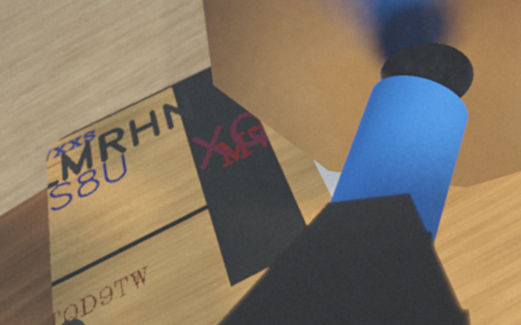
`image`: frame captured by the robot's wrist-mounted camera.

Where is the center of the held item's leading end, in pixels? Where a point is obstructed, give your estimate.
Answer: (418, 108)

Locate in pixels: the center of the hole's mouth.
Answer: (425, 79)

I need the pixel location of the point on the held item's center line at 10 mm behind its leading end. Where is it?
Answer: (403, 154)

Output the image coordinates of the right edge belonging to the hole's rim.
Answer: (473, 75)

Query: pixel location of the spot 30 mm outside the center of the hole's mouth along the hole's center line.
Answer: (434, 212)

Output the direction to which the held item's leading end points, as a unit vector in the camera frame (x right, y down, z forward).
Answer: [0.30, -0.88, 0.38]

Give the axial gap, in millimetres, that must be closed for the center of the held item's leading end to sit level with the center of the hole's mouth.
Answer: 9.5 mm

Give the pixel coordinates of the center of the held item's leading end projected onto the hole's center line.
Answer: (428, 116)

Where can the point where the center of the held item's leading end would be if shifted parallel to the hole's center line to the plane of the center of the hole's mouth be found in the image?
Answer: (416, 70)

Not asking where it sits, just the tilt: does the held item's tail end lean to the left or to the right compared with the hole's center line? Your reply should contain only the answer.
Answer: Left

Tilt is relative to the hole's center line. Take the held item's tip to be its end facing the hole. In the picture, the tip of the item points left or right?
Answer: right

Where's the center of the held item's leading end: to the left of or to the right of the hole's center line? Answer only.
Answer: Left

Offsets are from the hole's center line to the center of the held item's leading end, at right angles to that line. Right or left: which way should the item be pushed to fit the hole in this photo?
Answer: It should be pushed to the right.

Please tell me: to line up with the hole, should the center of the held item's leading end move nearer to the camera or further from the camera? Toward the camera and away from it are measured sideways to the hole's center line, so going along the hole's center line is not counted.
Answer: Further

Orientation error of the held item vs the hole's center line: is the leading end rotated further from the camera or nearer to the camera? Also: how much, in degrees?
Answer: 6° nearer

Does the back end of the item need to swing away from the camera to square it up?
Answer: No

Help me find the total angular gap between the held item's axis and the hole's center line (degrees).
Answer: 19
